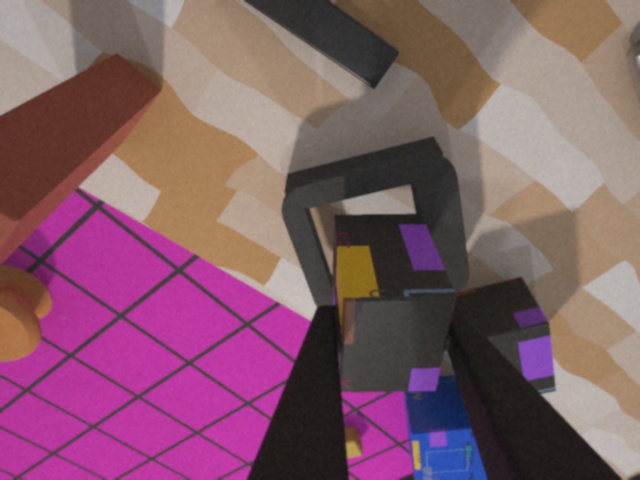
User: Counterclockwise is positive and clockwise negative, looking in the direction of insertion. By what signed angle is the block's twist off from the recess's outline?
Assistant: -15.8°
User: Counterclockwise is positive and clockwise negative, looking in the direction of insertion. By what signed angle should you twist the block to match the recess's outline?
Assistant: +15.8°
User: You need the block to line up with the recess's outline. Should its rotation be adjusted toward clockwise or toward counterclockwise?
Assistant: It should be adjusted toward counterclockwise.
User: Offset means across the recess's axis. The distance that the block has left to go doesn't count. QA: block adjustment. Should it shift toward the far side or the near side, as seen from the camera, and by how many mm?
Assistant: Far side, 2 mm
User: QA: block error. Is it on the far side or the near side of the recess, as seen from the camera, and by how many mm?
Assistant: Near side, 2 mm
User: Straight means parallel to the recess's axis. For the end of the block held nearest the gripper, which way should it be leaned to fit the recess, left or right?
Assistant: left
